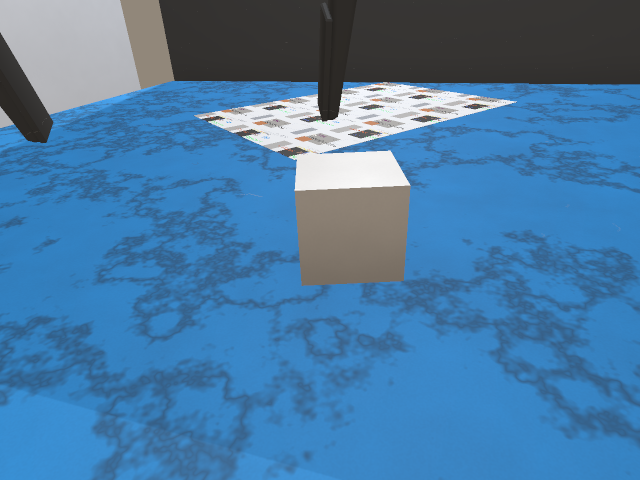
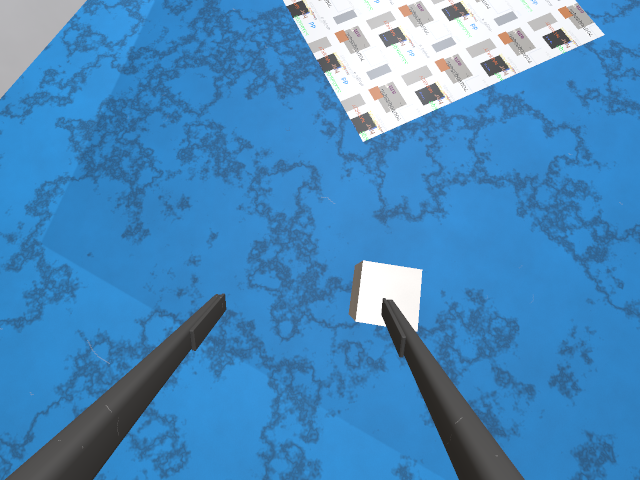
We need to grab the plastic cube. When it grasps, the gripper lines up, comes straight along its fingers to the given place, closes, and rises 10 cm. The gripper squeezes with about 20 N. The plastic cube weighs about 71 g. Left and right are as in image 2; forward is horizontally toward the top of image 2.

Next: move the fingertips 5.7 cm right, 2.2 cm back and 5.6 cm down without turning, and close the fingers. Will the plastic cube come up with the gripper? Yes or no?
No

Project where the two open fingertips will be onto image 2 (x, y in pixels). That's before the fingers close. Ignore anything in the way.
[320, 325] and [436, 328]

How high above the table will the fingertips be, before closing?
1.2 cm

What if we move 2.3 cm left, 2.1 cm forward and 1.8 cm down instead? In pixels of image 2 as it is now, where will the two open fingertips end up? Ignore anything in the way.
[205, 269] and [340, 273]

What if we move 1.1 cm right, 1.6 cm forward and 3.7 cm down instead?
[260, 276] and [382, 280]
